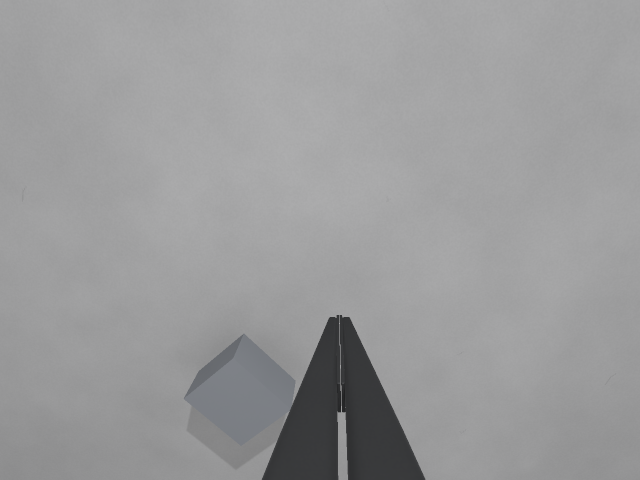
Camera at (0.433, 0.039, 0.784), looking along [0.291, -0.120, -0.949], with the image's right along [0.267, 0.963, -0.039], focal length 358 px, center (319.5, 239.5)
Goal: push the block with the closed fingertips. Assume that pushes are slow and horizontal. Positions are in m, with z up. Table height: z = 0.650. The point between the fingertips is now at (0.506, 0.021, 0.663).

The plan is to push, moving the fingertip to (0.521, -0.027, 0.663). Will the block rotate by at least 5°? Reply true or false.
true

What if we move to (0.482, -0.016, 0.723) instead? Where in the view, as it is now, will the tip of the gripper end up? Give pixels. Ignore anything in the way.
(149, 418)

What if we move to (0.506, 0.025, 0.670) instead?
(350, 335)
